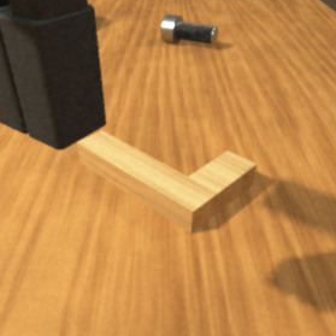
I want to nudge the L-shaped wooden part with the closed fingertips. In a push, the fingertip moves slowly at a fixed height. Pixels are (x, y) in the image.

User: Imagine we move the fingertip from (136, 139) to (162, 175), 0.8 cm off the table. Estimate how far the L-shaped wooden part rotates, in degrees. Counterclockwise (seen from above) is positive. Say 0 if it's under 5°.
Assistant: 7
